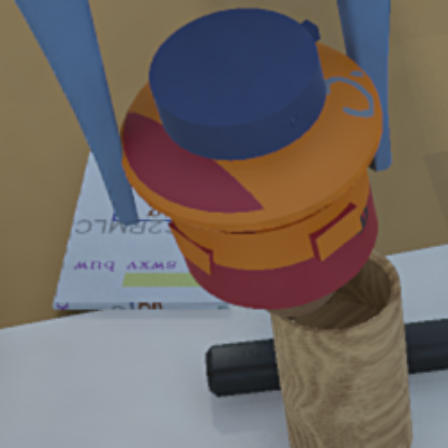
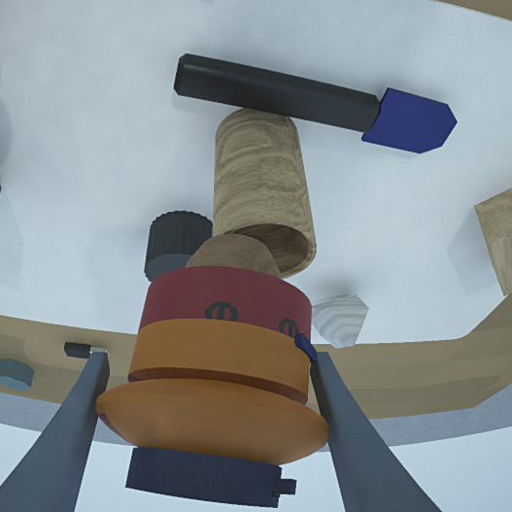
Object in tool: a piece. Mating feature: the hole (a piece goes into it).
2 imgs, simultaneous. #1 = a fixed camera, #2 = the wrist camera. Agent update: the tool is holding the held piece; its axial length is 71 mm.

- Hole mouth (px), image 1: [333, 287]
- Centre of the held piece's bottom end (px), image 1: [294, 284]
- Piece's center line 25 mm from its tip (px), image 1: [274, 213]
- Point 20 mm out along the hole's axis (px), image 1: [326, 224]
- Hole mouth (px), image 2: [264, 254]
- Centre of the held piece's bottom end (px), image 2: [235, 252]
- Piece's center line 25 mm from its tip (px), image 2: [225, 330]
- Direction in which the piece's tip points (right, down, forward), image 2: [0.14, -0.73, 0.67]
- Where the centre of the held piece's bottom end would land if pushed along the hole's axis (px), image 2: [235, 248]
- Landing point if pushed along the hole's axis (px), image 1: [295, 289]

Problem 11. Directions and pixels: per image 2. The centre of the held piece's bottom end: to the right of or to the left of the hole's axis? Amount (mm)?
8.6 mm left

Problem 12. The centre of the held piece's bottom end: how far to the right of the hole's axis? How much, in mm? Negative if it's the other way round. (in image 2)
-8.6

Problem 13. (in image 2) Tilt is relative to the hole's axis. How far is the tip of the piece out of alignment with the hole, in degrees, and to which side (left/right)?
7 degrees, right

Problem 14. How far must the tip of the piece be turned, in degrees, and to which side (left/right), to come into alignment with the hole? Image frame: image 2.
7 degrees, left

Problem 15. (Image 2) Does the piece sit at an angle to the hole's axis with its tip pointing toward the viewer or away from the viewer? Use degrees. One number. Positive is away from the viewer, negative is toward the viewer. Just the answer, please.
-4

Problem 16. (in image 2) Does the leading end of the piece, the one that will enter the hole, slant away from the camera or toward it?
toward

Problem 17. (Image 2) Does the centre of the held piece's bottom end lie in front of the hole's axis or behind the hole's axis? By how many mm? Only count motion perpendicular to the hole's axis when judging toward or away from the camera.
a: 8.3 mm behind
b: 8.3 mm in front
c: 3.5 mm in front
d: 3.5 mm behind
c

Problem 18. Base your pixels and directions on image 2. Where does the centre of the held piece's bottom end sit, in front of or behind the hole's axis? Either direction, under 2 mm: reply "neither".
In front
